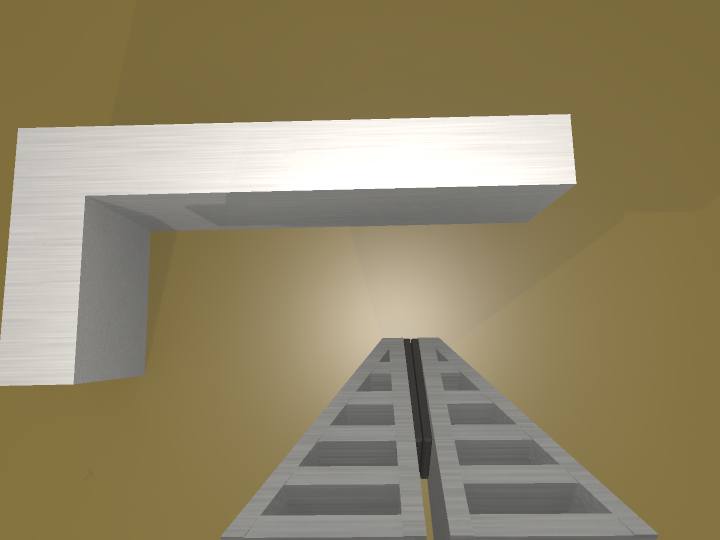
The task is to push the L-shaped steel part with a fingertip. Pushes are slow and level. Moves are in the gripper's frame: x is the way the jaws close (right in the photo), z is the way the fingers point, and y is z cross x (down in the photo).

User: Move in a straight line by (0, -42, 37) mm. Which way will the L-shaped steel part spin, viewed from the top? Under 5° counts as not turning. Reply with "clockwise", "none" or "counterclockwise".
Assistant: counterclockwise
